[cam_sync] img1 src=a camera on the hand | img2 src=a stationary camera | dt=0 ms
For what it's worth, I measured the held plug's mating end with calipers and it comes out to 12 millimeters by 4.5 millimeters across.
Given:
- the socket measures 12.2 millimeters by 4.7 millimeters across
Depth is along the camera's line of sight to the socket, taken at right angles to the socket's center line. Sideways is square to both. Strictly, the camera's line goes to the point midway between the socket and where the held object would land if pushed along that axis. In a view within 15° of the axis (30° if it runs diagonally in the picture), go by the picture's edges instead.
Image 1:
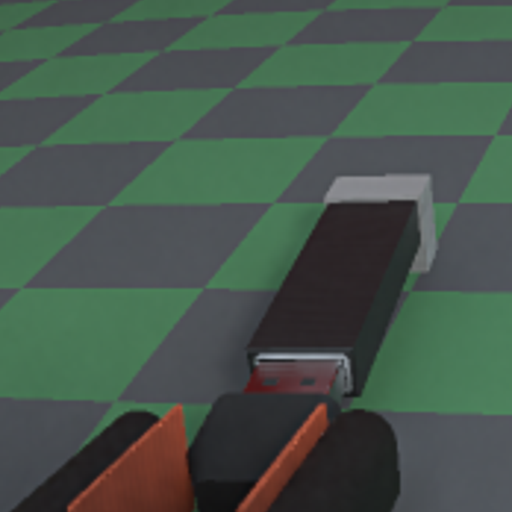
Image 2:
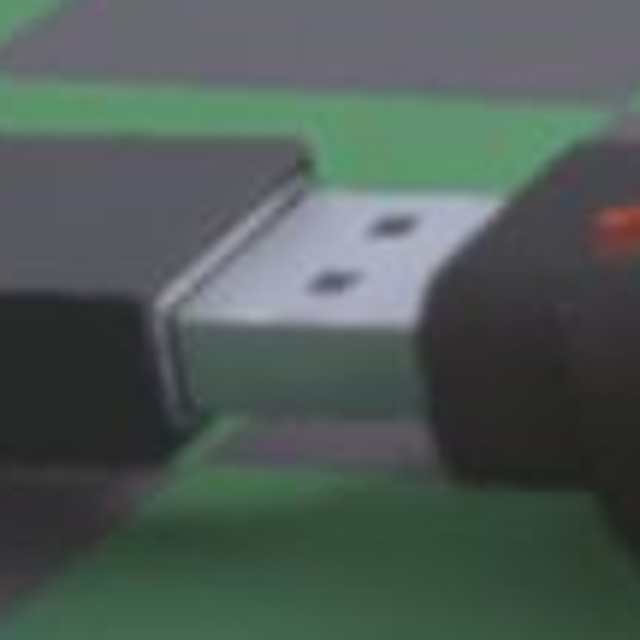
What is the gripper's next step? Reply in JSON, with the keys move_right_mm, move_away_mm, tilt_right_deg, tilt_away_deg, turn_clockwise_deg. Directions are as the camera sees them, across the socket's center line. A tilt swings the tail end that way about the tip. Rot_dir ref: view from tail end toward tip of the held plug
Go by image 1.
{"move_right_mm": 0.0, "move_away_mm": 0.0, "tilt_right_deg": 0, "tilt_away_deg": 0, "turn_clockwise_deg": 0}
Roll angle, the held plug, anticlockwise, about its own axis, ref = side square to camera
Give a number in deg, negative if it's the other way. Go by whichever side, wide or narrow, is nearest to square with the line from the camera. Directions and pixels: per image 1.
30
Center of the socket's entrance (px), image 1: [302, 374]
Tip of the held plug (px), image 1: [302, 374]
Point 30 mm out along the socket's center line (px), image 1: [244, 502]
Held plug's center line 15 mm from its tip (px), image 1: [274, 434]
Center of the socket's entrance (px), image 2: [243, 301]
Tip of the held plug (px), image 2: [247, 301]
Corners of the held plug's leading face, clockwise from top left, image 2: [166, 313], [307, 190], [325, 289], [186, 416]
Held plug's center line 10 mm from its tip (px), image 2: [469, 308]
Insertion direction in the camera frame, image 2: [-0.96, 0.01, 0.30]
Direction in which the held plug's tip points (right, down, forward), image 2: [-0.95, 0.01, 0.30]
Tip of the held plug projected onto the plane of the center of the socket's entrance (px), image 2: [243, 301]
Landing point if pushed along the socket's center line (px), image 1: [302, 374]
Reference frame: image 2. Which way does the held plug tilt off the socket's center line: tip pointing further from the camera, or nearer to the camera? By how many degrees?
0°
